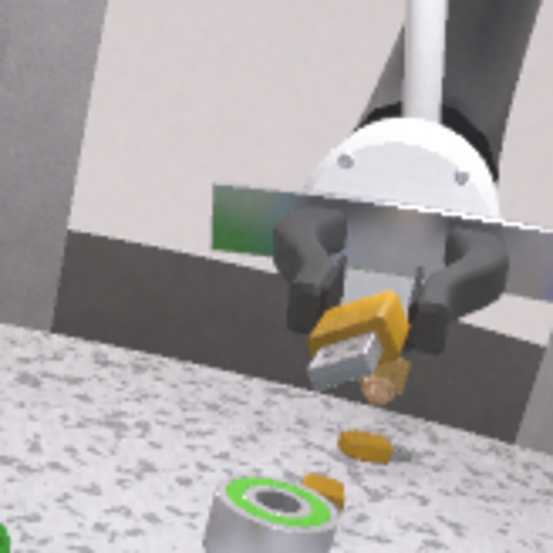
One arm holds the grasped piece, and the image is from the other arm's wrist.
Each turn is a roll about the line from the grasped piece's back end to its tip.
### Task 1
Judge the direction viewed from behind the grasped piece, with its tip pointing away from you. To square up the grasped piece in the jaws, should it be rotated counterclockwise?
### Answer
yes
